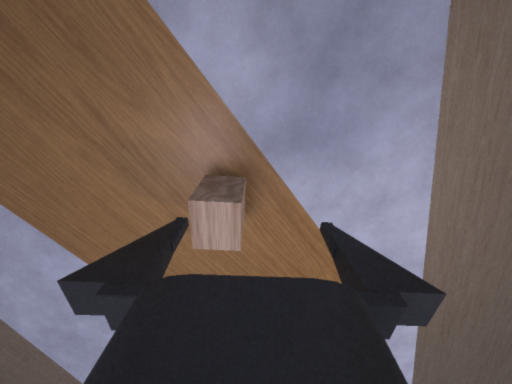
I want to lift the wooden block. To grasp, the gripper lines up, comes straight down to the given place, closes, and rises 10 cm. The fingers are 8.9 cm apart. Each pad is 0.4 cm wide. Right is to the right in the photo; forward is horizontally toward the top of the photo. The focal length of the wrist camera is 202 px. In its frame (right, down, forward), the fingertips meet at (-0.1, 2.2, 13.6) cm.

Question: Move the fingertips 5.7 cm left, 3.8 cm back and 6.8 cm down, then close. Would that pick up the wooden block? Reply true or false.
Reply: true
